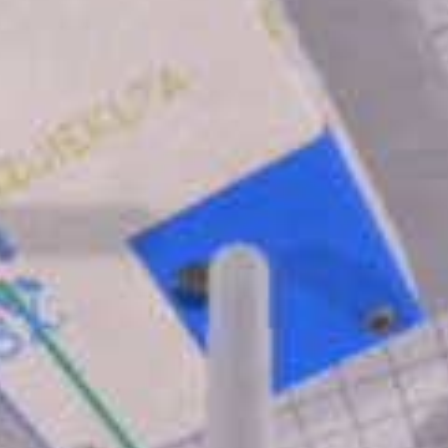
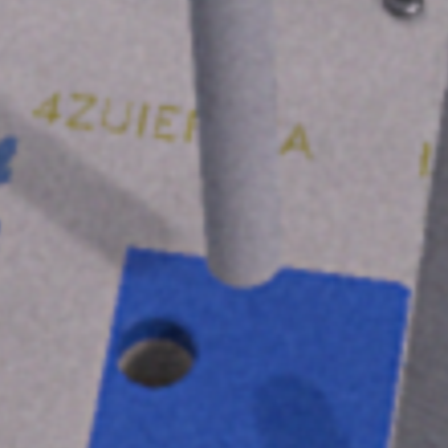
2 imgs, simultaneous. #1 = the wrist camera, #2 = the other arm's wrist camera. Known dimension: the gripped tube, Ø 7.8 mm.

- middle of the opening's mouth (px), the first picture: [199, 288]
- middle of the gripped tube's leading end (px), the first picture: [238, 270]
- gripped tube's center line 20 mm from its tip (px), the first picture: [238, 354]
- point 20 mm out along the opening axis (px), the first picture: [212, 377]
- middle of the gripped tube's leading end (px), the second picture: [244, 256]
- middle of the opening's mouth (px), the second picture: [155, 350]
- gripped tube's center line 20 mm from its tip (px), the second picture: [237, 130]
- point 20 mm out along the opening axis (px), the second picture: [149, 253]
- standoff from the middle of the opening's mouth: 10.5 mm
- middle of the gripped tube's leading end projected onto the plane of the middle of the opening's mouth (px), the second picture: [244, 307]
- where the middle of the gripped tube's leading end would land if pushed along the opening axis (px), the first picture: [231, 225]
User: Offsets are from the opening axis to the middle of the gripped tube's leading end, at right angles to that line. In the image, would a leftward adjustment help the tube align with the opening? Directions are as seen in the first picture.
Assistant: Yes
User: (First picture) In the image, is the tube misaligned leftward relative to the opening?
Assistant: No
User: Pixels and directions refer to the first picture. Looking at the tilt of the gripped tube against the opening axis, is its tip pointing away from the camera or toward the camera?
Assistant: away
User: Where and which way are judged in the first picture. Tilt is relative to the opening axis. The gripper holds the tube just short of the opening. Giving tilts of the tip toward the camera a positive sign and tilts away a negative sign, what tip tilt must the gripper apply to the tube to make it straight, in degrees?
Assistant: +5.4°
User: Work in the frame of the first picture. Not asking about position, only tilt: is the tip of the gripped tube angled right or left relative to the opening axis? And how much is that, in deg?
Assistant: 5.0° right
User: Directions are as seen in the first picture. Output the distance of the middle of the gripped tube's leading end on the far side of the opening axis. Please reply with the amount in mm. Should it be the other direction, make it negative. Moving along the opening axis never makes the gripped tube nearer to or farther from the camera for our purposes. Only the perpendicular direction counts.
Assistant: -9.1
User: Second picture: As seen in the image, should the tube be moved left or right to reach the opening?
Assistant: Left
